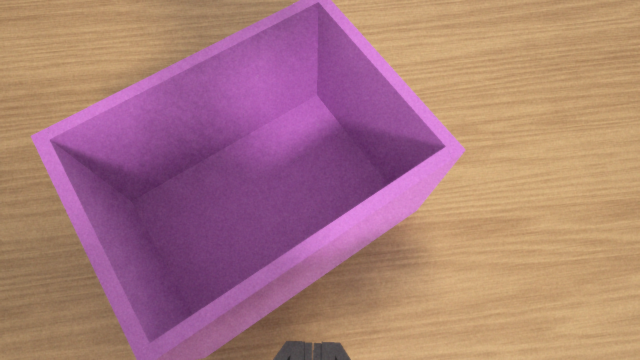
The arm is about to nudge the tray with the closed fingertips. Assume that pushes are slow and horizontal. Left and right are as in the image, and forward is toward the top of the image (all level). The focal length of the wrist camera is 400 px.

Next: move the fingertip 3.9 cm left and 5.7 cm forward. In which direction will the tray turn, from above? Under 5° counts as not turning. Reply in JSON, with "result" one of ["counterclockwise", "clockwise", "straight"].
{"result": "clockwise"}
